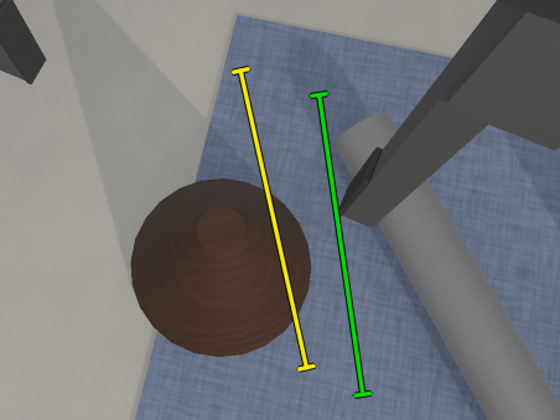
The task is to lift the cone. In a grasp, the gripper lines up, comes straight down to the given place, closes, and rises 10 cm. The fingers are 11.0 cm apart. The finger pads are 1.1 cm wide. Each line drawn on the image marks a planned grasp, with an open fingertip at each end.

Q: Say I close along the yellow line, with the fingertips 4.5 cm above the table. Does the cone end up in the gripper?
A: No
